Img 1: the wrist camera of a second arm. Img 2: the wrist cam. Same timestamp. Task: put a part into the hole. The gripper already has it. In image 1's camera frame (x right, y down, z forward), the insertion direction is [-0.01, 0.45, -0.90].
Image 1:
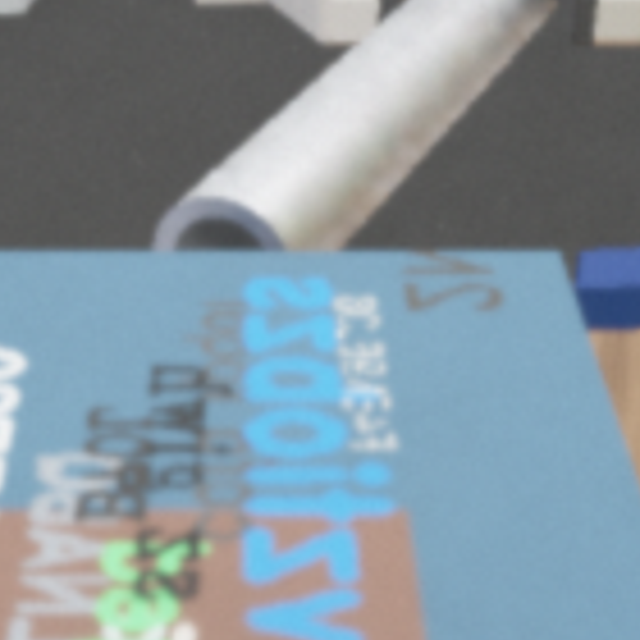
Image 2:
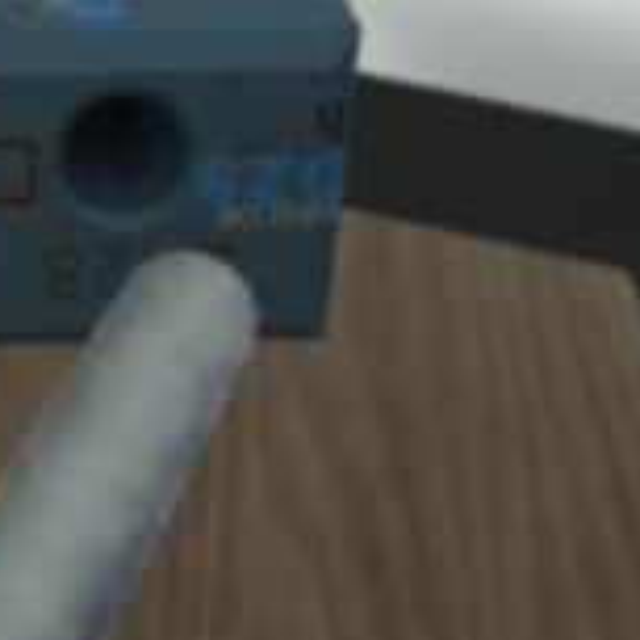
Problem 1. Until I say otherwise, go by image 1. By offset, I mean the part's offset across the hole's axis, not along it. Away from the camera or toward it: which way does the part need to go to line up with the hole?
toward
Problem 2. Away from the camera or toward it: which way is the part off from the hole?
away
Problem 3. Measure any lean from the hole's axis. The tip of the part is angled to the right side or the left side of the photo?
It is angled to the left side.
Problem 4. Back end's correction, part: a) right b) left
b
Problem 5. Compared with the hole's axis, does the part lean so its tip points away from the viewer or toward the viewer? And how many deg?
away, 1°
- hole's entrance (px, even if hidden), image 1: (250, 401)
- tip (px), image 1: (221, 266)
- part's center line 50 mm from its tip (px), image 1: (456, 33)
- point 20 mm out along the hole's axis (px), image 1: (249, 246)
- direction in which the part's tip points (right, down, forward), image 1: [-0.39, 0.42, -0.82]
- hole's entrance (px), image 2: (125, 161)
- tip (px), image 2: (187, 315)
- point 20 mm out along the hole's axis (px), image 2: (160, 276)
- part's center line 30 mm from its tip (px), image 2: (55, 551)
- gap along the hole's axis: 21.7 mm
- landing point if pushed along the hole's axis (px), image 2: (146, 186)
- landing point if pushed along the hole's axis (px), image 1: (218, 436)
